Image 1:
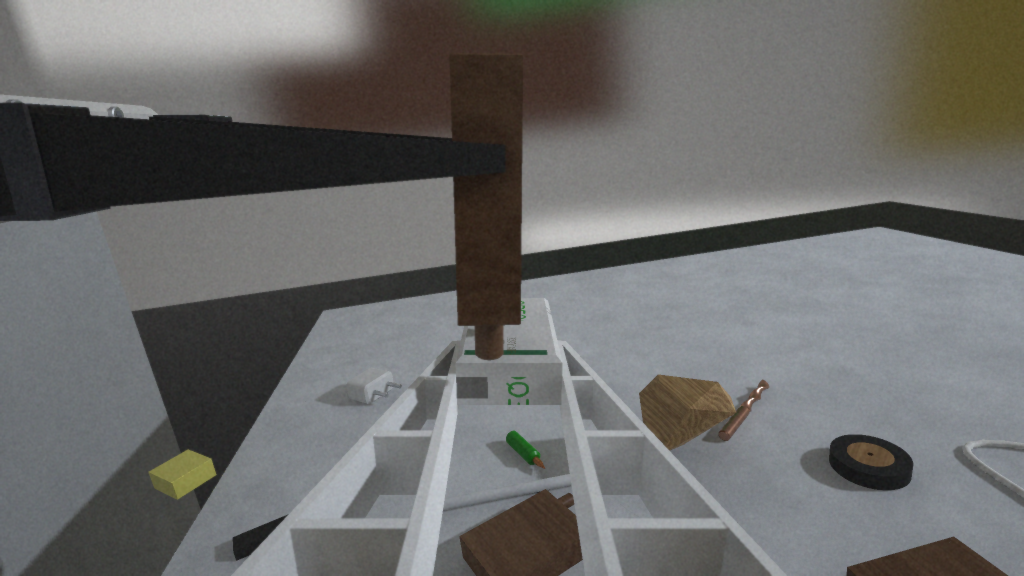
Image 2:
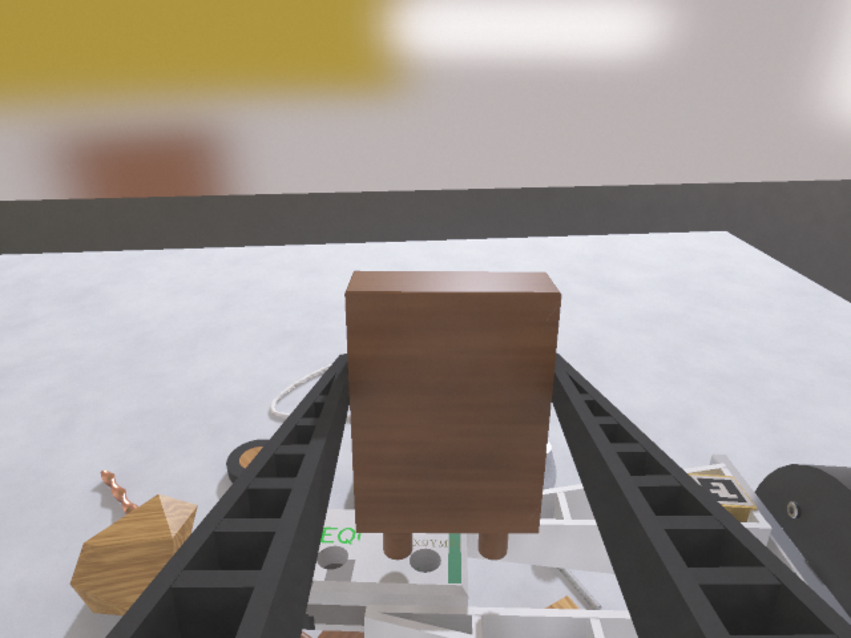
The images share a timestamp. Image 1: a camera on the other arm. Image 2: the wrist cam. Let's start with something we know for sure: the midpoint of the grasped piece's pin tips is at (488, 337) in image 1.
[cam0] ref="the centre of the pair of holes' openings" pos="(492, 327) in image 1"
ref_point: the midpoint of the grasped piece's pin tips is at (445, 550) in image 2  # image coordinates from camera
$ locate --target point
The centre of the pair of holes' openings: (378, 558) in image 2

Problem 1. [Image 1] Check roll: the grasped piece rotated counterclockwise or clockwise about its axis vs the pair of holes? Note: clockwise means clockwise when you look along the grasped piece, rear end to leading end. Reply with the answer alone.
counterclockwise
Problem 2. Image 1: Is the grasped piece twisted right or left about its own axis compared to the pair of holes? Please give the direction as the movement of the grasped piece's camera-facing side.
right
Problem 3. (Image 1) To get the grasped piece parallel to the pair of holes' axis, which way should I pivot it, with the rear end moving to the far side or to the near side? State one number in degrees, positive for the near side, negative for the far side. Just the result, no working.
-1
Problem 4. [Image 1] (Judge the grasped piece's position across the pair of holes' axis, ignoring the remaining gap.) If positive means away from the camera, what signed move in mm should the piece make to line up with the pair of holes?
+18.8 mm
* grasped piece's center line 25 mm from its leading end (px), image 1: (487, 259)
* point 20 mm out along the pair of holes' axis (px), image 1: (491, 272)
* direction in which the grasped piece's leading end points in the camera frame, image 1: [0.00, 0.96, 0.29]
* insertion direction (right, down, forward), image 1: [0.00, 0.96, 0.28]
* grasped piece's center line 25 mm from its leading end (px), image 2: (447, 476)
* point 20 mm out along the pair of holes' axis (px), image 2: (376, 501)
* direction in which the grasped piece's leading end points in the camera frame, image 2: [-0.01, 0.93, 0.36]
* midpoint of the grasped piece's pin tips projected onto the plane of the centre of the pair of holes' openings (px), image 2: (445, 561)
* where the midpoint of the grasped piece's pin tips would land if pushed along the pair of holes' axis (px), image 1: (489, 349)
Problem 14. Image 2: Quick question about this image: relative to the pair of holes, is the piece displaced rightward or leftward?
It's displaced rightward.
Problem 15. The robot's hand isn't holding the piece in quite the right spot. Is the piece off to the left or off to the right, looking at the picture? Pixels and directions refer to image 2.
It's off to the right.
